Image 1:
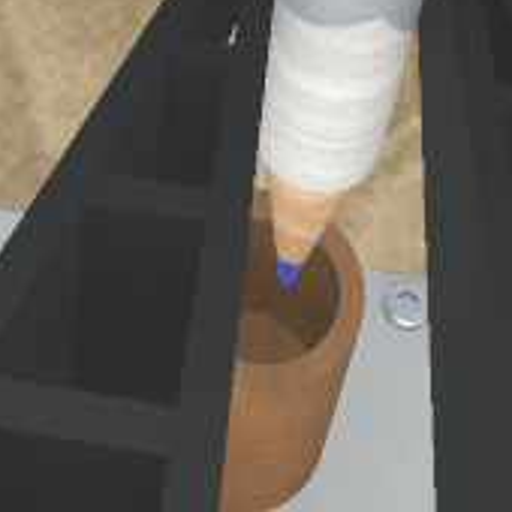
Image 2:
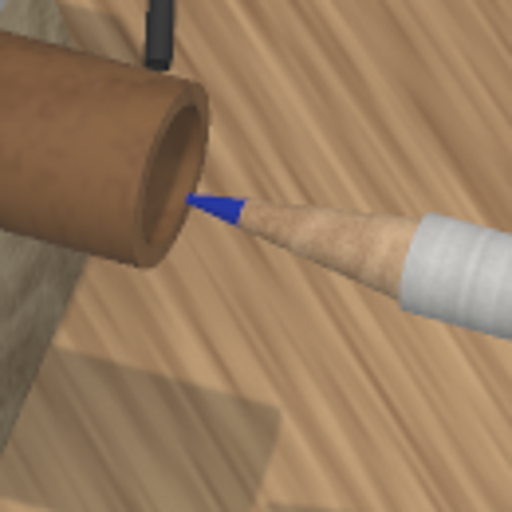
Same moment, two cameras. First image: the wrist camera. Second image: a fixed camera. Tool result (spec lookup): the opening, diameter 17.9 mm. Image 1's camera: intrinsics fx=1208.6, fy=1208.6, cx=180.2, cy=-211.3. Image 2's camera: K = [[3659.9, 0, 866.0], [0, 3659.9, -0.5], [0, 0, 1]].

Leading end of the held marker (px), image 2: (187, 198)
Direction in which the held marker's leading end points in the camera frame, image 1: [-0.04, 0.74, 0.67]
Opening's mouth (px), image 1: (261, 283)
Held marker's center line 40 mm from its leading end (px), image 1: (331, 65)
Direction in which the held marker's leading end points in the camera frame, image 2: [-0.96, -0.25, 0.13]
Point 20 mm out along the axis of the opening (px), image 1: (277, 190)
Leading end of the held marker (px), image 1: (285, 280)
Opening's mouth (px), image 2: (172, 175)
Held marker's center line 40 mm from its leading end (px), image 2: (503, 285)
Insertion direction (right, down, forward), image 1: [-0.04, 0.74, 0.67]
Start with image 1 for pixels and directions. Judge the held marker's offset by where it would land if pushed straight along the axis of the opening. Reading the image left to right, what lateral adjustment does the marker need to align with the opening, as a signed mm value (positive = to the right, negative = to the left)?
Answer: -2.6 mm
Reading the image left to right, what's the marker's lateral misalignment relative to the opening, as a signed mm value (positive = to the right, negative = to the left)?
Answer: +2.6 mm
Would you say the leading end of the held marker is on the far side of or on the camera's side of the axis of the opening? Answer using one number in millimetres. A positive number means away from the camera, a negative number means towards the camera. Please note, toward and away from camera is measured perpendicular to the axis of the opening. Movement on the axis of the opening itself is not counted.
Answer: -0.5
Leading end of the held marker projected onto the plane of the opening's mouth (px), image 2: (163, 191)
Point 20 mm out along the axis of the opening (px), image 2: (328, 218)
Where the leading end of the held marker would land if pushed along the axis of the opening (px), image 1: (283, 293)
